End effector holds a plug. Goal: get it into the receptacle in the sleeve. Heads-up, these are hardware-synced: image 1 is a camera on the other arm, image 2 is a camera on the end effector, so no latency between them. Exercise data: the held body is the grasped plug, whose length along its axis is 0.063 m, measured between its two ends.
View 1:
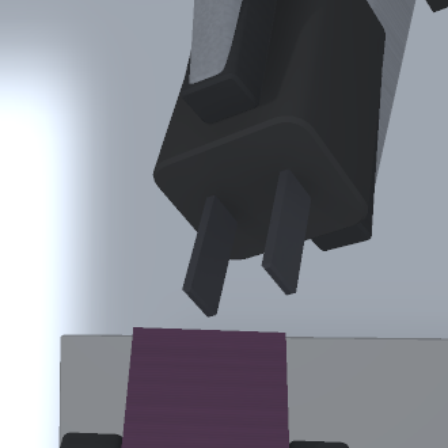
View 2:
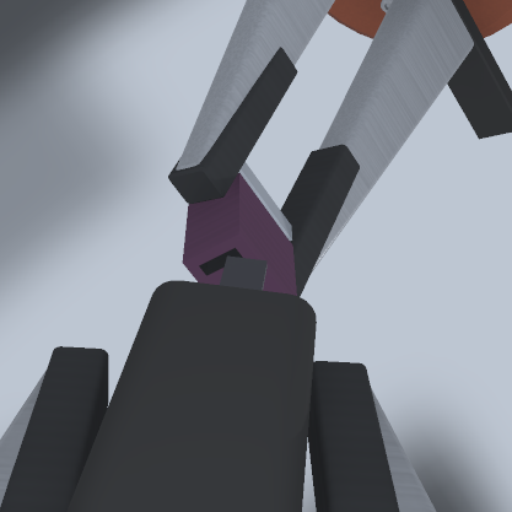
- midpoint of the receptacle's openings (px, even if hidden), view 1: [208, 355]
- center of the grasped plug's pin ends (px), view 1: [237, 293]
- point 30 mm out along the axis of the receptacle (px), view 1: [214, 186]
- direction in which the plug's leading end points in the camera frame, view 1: [-0.19, 0.69, -0.70]
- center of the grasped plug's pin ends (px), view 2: [244, 295]
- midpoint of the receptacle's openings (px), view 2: [241, 287]
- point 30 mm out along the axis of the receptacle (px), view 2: [240, 421]
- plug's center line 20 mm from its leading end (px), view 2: [227, 372]
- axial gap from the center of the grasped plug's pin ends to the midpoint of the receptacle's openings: 8 mm
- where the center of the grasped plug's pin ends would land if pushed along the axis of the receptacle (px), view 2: [244, 265]
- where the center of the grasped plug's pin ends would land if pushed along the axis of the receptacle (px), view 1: [237, 343]
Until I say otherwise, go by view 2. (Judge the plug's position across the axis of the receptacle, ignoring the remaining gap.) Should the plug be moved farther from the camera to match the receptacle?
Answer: Yes
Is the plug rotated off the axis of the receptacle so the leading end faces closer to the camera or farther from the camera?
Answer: farther
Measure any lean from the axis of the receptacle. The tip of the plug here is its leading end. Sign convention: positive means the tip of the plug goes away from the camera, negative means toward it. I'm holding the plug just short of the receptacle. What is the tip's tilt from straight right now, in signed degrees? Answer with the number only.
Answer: 6.5
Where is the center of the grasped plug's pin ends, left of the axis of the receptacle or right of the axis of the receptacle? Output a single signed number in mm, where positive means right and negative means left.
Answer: 1
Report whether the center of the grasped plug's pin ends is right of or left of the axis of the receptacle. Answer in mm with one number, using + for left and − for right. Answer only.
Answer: -1
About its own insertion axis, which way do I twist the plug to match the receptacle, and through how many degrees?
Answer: Counterclockwise, through 35.3 degrees.
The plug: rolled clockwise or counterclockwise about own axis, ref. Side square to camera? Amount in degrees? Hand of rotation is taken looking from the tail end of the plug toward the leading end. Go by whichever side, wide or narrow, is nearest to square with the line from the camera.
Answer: 6.8° counterclockwise
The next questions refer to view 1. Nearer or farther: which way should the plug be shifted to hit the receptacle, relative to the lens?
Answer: Farther
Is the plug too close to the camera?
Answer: Yes.
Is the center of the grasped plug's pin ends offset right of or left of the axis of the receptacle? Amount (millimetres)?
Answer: 4 mm right
